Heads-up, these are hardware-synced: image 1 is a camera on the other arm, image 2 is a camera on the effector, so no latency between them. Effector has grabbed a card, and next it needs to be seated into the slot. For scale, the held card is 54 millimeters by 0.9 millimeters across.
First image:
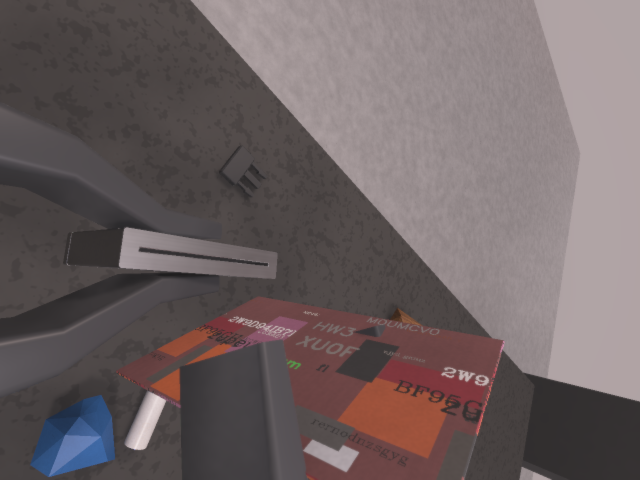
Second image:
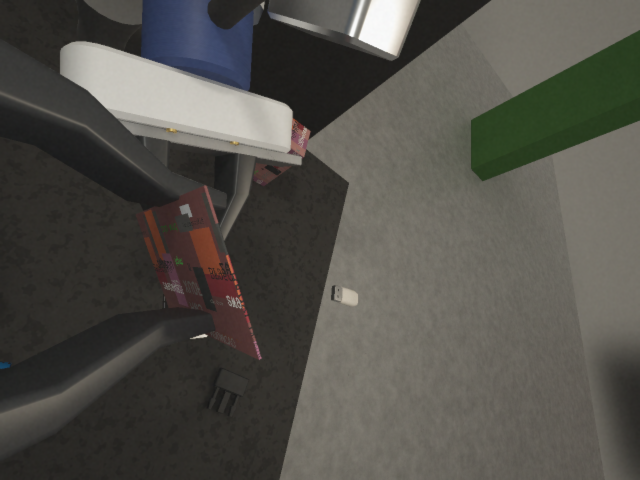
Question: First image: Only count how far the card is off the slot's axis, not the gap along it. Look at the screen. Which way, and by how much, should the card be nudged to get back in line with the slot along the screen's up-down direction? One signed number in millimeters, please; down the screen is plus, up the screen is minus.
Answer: -23.6 mm
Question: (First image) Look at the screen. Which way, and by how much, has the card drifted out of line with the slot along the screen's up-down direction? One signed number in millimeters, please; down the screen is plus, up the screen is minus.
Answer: +23.6 mm
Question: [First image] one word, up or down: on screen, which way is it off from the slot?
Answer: down
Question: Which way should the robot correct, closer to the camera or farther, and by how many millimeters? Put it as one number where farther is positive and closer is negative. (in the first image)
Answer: +2.5 mm
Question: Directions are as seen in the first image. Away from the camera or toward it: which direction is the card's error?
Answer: Toward the camera.
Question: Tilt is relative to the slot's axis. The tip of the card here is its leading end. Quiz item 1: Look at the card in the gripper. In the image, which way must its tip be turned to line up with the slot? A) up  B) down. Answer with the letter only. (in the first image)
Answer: B
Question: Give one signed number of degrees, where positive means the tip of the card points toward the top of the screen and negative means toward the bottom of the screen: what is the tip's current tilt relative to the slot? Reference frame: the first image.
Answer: 3
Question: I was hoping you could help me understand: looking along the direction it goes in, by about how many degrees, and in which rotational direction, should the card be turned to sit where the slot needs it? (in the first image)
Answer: 22° clockwise
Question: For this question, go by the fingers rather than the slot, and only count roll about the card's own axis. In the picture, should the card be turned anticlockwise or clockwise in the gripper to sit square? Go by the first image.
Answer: clockwise
